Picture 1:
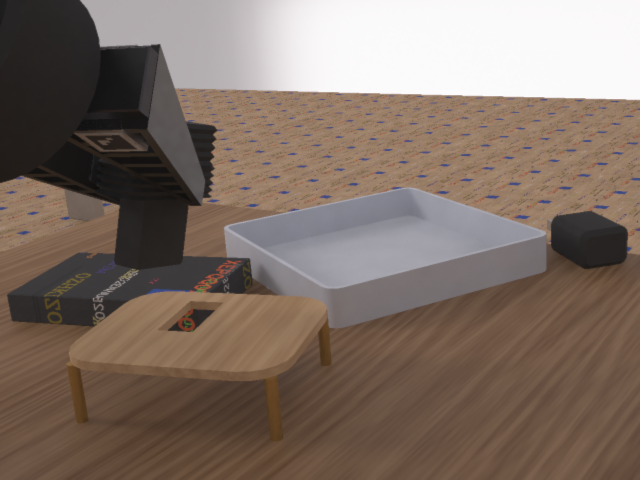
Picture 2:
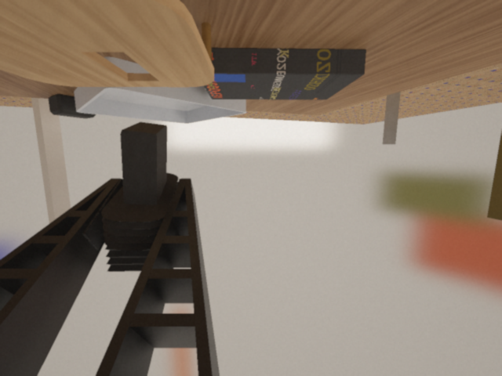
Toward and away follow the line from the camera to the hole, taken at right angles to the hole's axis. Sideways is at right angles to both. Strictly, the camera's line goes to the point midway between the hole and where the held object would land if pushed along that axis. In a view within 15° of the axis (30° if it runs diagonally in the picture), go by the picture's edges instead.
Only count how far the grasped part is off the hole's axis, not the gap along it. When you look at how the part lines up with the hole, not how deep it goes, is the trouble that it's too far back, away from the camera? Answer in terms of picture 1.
No
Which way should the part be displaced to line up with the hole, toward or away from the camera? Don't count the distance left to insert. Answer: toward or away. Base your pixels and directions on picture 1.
away
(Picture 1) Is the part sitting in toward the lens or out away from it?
in
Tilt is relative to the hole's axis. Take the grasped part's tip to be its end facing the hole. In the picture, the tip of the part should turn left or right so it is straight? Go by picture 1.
right
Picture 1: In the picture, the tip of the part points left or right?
left
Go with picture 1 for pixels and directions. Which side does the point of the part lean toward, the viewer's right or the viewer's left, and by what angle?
The viewer's left, 13°
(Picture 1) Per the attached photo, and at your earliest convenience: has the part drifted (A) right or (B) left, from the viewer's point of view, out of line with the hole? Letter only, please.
B
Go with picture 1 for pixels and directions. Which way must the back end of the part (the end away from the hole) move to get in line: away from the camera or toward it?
Toward it
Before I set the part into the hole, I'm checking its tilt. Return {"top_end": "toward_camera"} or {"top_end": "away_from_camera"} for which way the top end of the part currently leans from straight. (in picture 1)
{"top_end": "away_from_camera"}
